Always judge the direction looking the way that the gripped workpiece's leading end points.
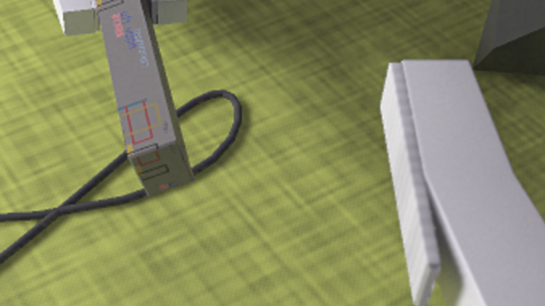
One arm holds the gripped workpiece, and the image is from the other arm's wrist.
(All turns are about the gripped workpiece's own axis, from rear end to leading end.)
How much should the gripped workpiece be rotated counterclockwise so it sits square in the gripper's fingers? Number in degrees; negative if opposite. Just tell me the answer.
16
